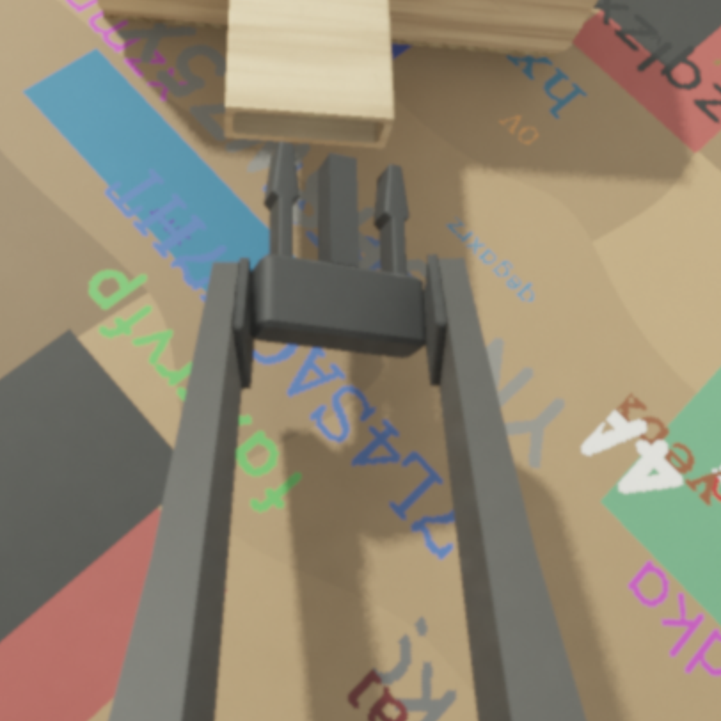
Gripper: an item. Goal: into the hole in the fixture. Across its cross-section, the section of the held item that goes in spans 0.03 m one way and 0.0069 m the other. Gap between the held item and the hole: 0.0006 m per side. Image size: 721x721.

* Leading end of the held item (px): (336, 162)
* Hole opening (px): (308, 127)
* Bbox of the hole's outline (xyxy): [232, 111, 385, 143]
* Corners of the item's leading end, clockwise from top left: (280, 140), (402, 166), (388, 182), (269, 158)
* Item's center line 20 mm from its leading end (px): (338, 248)
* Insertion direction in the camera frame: [-0.02, -0.93, 0.37]
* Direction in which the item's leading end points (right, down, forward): [-0.02, -0.92, 0.38]
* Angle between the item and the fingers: 22°
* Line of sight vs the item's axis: 58°
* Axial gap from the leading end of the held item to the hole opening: 7 mm
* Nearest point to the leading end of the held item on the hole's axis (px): (308, 156)
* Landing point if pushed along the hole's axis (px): (336, 134)
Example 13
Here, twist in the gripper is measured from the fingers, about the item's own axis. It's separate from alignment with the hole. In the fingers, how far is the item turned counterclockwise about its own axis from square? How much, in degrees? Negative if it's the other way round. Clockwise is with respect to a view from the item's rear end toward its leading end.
-22
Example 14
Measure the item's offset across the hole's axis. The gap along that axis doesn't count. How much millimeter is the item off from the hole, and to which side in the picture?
6 mm to the right
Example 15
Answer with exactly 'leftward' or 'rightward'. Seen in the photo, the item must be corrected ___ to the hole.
leftward
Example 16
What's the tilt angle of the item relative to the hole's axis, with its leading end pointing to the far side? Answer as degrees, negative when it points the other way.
1
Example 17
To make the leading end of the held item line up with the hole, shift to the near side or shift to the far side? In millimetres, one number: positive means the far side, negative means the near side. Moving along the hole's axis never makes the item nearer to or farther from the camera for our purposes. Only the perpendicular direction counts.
-2
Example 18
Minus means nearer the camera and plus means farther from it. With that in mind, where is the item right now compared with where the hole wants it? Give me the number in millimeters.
+2 mm
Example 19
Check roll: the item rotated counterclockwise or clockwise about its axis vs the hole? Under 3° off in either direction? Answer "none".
Clockwise
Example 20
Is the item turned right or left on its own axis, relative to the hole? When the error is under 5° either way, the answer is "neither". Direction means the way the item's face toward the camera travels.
Right
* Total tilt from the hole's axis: 1°
